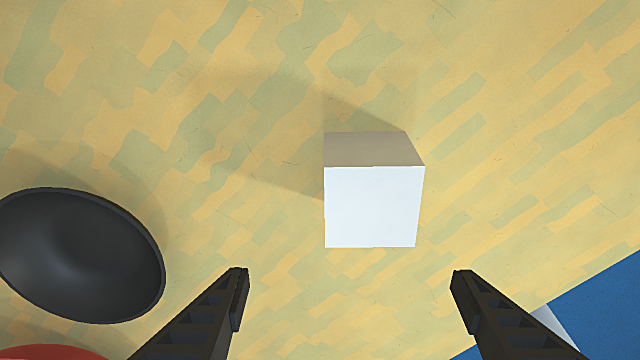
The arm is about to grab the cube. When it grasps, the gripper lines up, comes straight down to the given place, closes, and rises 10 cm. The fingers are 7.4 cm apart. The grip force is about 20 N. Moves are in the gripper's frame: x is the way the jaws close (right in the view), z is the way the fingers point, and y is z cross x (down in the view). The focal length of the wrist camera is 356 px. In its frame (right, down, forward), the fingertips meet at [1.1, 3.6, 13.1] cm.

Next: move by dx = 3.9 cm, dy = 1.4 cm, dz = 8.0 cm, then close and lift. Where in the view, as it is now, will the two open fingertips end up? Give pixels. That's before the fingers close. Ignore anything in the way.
[343, 199] and [471, 200]

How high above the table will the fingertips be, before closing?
2.6 cm

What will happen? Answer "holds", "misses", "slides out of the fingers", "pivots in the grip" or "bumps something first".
bumps something first

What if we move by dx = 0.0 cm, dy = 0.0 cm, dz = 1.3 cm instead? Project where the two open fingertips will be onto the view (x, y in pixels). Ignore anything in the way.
[255, 253] and [440, 255]

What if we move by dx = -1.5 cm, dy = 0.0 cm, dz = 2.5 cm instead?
[226, 235] and [398, 237]

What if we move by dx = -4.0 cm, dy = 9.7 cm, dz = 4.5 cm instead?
[211, 344] and [333, 345]

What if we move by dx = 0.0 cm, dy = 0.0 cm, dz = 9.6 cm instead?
[278, 164] and [401, 165]

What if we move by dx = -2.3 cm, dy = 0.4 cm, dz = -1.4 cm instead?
[176, 314] and [394, 316]

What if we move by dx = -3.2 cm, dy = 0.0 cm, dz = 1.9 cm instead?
[180, 243] and [358, 245]

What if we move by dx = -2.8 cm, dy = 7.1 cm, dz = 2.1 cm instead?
[215, 353] and [360, 354]
